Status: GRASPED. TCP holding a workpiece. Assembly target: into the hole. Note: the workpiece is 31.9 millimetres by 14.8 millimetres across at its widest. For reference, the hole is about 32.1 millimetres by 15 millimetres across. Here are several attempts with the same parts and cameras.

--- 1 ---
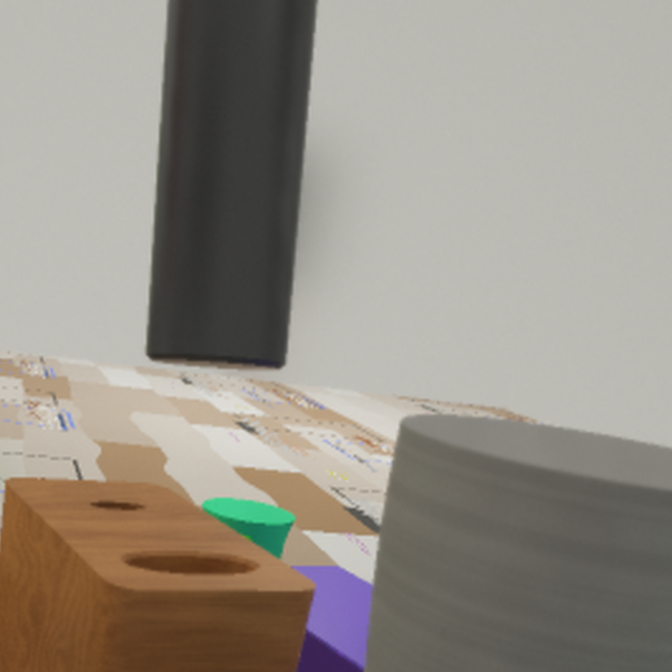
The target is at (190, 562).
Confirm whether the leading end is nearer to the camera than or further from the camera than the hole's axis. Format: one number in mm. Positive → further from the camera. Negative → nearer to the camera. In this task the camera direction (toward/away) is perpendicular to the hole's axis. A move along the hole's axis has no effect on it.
-1.2

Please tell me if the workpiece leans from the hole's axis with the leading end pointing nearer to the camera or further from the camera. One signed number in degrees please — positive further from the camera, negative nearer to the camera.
-10

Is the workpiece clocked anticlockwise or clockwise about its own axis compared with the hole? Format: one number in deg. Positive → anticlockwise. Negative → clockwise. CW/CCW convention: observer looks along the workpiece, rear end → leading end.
0
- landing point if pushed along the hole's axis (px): (182, 562)

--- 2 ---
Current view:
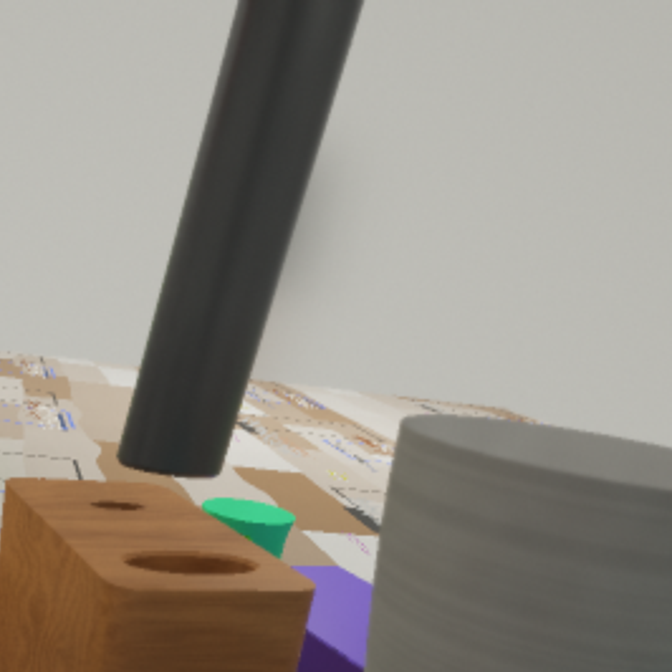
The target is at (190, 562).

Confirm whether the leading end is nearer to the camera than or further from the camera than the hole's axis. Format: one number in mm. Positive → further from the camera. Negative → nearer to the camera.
2.6

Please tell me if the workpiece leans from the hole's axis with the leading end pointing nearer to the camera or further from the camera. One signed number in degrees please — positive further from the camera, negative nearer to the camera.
-3

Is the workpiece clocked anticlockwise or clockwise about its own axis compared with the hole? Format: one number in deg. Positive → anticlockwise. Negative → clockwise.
23
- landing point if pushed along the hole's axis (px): (155, 553)

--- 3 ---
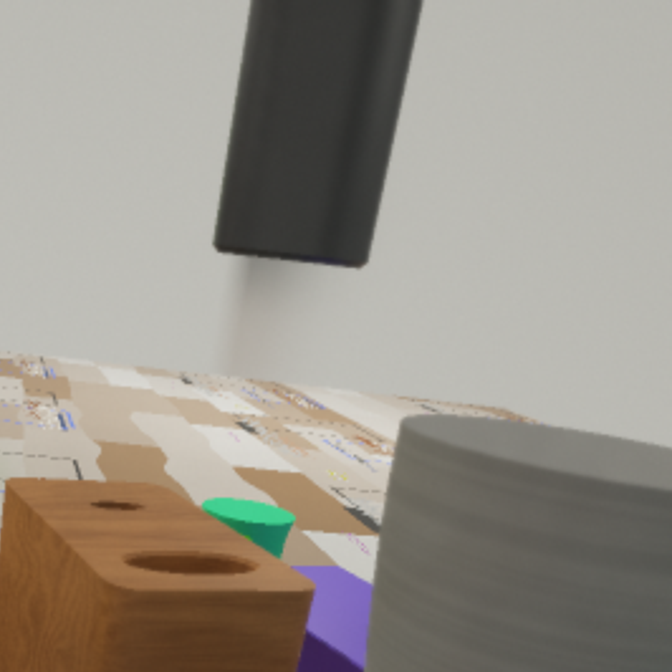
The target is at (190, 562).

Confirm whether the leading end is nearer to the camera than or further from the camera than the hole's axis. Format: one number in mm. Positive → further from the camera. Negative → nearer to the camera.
-15.6

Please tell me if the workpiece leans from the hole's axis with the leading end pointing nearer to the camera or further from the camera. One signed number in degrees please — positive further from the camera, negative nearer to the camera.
0

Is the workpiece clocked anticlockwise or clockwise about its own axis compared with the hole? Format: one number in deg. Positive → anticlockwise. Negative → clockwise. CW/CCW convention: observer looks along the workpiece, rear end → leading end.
0
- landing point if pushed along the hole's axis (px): (226, 590)

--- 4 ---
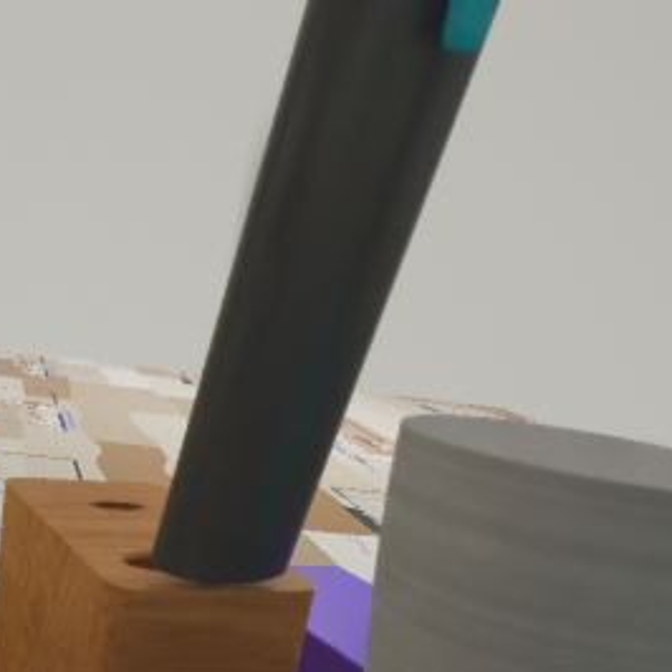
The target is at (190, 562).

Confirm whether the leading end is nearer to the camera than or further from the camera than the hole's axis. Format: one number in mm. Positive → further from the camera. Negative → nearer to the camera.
-10.6

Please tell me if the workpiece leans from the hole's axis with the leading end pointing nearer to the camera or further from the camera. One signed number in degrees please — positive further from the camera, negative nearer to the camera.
12

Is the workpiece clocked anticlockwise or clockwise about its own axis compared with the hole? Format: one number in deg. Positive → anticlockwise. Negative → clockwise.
-1
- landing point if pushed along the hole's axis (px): (215, 580)
